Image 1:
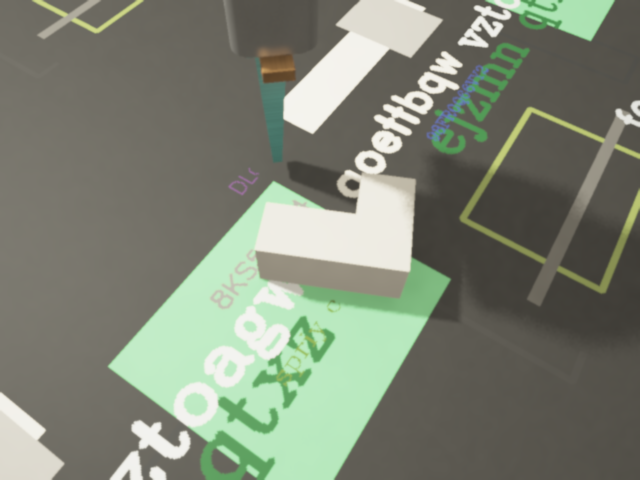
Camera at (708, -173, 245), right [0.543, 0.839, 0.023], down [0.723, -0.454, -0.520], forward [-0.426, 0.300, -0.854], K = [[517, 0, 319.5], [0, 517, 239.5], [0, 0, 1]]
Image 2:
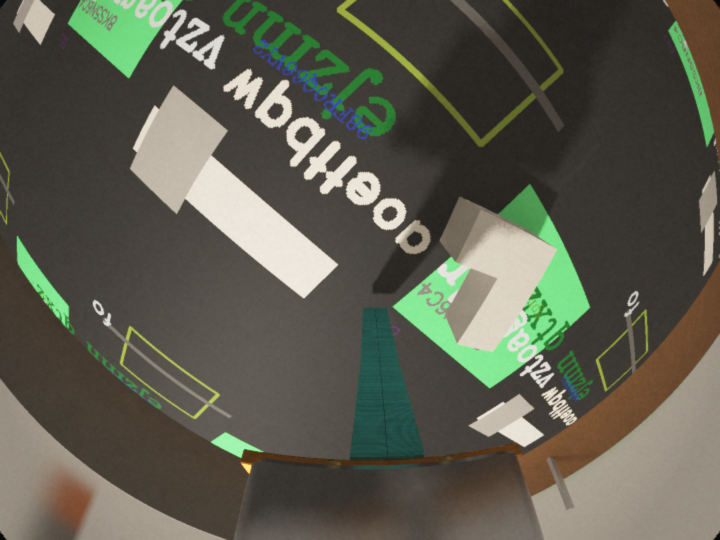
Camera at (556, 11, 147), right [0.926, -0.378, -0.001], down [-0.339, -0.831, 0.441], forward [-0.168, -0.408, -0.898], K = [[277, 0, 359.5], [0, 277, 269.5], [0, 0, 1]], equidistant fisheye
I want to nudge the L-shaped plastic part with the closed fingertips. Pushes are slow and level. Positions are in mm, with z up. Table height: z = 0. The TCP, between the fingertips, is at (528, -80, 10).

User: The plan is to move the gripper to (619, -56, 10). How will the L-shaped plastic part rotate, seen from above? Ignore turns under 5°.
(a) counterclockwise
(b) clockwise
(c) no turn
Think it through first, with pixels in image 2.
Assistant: The push goes from (374, 310) to (507, 224).
In image 2, it goes mostly right.
The center of mass is at (493, 273). Projected to the push's height, it's at (489, 269).
The push's line passes above the center of mass.
Pushing right, above the center of mass, turns it clockwise.
Answer: b

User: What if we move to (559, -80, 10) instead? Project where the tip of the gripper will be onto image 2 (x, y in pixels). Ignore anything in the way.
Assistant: (423, 293)

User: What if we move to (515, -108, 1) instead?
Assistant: (370, 340)

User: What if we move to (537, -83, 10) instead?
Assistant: (389, 309)

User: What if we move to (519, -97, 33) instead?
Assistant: (371, 360)
